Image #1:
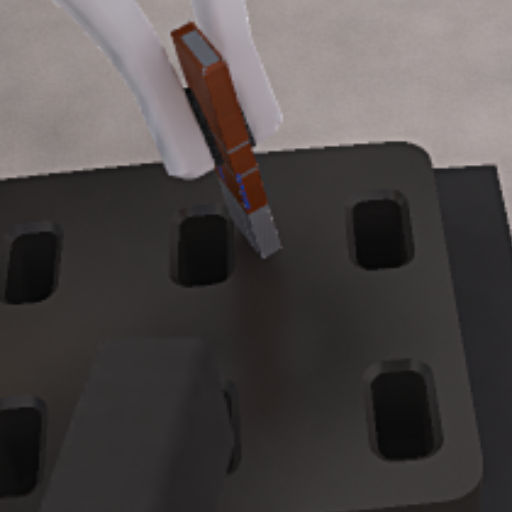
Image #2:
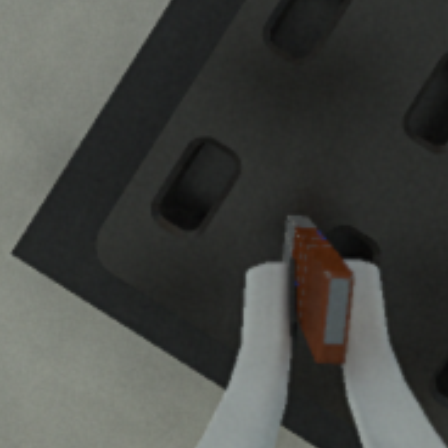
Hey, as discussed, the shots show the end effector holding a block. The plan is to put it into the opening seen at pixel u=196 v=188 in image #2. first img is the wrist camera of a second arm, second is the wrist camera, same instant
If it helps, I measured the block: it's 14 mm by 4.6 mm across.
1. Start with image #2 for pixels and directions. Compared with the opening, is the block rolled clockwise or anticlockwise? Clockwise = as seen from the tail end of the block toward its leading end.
anticlockwise
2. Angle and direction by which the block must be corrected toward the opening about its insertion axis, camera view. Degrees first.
26° clockwise
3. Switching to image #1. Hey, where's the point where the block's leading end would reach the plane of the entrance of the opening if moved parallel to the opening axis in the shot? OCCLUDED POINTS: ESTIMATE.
(257, 242)
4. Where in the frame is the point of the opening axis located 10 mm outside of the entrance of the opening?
(377, 192)
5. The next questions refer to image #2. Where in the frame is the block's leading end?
(293, 247)
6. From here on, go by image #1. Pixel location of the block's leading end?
(256, 234)
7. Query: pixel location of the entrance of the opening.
(378, 228)
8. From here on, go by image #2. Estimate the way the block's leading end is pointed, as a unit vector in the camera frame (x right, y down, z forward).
[-0.12, -0.02, 0.99]
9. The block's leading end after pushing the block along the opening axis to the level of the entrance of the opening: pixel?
(294, 245)
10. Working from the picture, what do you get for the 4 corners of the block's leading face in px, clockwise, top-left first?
(288, 216), (306, 217), (299, 278), (281, 277)
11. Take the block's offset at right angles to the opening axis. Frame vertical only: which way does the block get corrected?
Toward the top
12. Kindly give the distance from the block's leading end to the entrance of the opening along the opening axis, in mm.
2.5
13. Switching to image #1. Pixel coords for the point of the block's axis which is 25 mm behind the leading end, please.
(229, 150)
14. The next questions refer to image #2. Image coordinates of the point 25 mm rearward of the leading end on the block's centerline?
(310, 275)
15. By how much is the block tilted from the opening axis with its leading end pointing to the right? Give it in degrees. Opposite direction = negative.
-8
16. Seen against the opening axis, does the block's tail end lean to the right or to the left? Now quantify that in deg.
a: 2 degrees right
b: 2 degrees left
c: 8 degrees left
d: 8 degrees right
d
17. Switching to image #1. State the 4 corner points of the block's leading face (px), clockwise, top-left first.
(233, 218), (249, 209), (280, 250), (263, 259)
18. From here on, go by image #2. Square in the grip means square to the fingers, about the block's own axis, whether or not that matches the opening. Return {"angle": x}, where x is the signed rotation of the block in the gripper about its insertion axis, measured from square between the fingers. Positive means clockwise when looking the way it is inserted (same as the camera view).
{"angle": 8}
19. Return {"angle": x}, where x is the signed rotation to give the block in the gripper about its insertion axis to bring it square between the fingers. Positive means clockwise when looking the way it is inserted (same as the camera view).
{"angle": -8}
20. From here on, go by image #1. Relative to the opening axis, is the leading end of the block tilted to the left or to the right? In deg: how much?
6 degrees right
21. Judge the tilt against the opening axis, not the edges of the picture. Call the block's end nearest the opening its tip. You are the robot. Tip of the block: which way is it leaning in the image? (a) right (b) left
a
